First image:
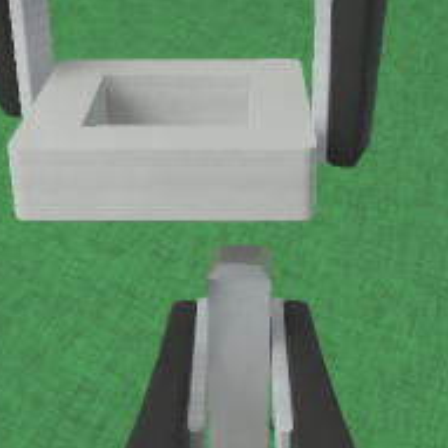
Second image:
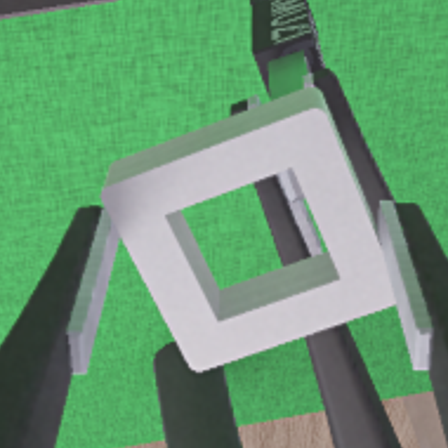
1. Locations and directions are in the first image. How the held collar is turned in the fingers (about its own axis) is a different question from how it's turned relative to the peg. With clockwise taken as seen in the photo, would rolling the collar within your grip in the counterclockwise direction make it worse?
Yes

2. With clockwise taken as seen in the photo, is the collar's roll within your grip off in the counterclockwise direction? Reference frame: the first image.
Yes

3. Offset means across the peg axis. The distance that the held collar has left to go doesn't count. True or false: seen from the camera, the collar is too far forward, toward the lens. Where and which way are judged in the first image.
False

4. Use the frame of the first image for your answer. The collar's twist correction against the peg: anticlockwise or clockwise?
The twist correction is clockwise.

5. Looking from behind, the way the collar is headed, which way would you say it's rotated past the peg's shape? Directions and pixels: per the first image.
Counterclockwise.

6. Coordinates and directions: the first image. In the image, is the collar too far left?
Yes

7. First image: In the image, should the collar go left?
No

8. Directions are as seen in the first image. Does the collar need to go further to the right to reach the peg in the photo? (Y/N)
Y
